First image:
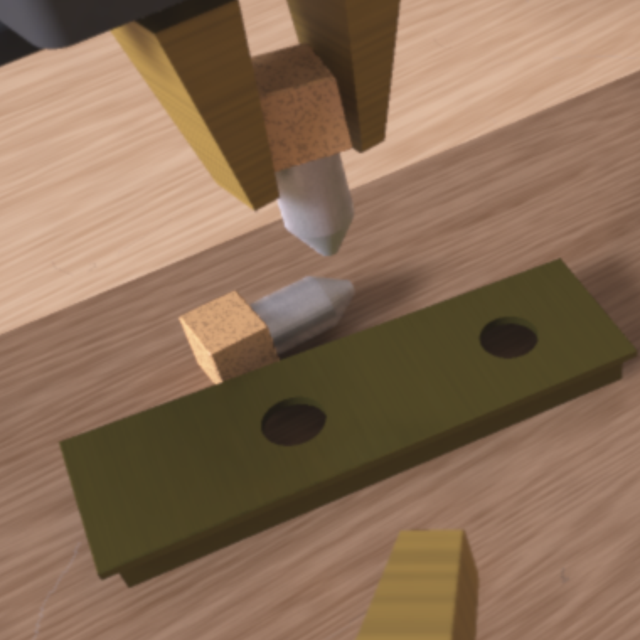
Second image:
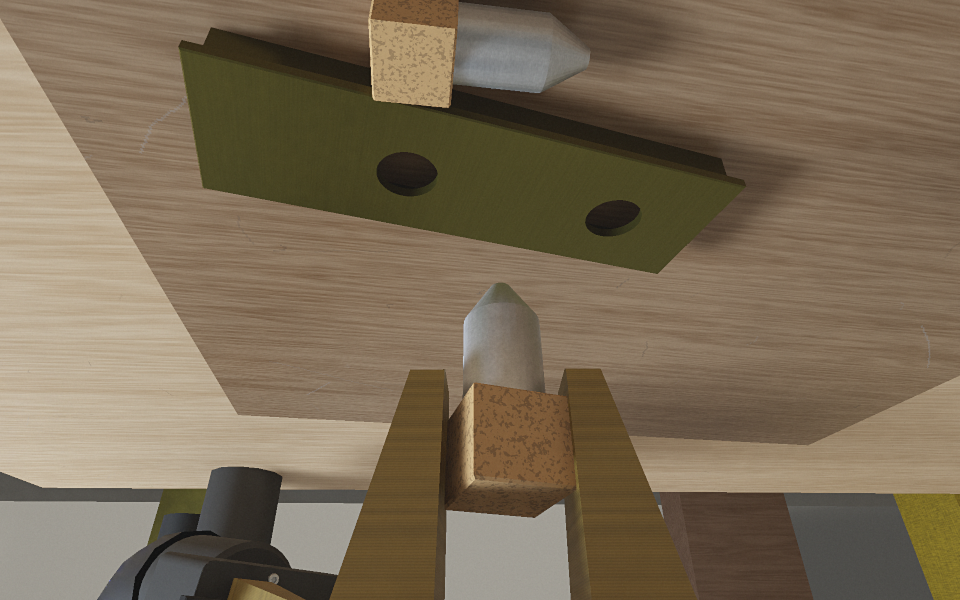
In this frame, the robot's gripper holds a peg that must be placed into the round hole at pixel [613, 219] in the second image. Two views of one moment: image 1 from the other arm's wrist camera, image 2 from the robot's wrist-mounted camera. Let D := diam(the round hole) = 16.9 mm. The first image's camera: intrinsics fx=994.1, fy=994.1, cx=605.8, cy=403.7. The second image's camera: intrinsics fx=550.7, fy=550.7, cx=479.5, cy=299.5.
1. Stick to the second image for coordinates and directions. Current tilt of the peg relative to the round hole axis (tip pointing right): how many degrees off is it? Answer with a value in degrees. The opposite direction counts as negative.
-1
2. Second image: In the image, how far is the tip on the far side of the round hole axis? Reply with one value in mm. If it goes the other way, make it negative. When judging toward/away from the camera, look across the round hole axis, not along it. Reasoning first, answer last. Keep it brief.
The second image: tip at [500, 288], round hole at [613, 219]
The first image: tip at [329, 250], round hole at [509, 336]
Let g be the gap along the axis, d the offset away from the second image's camera, and s the offset to the right in the second image
s ≈ -30.8 mm
In the second image it looks 10.7 mm out along the axis: 0.78 g + 0.63 d + 0.07 s = 10.7
In the first image it looks 24.3 mm out along the axis: 0.7 g - 0.44 d + 0.56 s = 24.3
Solving: g = 40.6 mm, d = -29.8 mm
Final answer: -29.8
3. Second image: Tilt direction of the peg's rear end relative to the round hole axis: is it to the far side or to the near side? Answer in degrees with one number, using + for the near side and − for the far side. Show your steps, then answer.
If it were straight, the peg would be seen about 57° from end-on
It's seen about 52° from end-on
Its rear end leans 57 - 52 = 5° to the near side, so its tip points to the far side
Final answer: +5
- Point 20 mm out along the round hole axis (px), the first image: [505, 284]
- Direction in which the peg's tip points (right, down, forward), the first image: [0.03, 0.70, 0.72]
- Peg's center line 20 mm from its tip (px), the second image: [503, 365]
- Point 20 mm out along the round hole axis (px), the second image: [622, 273]
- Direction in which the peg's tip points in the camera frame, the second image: [-0.01, -0.80, 0.59]
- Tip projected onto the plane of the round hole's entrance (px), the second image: [497, 162]
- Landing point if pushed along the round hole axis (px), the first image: [357, 362]
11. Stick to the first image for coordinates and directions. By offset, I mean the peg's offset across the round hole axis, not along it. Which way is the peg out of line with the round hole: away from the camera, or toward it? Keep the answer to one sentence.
It is out of line toward the camera.
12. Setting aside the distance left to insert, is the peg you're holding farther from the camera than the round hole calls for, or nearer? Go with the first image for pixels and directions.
Nearer
